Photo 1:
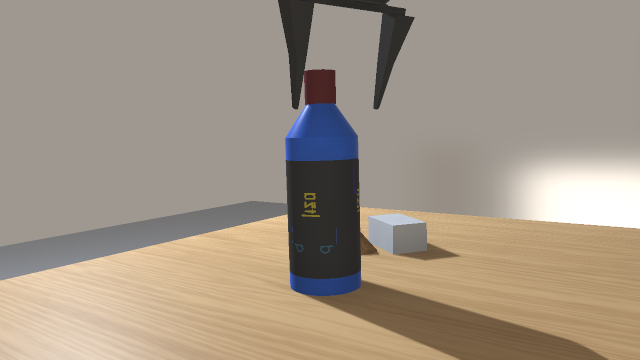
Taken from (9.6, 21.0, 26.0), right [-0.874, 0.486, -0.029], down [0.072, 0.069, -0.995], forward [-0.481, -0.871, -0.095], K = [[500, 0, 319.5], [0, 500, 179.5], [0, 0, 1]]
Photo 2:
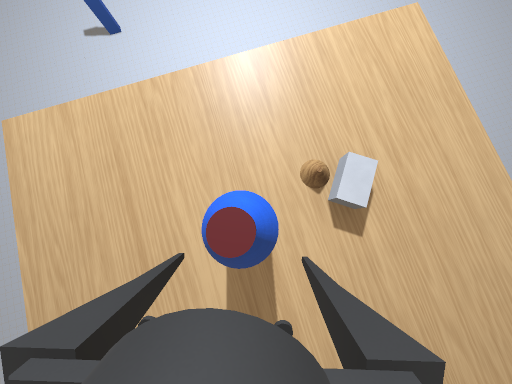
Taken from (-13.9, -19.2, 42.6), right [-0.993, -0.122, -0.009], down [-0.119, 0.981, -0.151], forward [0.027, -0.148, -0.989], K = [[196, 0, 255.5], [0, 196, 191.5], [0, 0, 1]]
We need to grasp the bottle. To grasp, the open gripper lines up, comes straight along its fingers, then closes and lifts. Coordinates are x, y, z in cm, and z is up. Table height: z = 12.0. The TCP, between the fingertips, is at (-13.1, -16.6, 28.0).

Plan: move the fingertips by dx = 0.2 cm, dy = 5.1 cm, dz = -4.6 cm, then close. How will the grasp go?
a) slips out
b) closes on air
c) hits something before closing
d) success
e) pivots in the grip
b
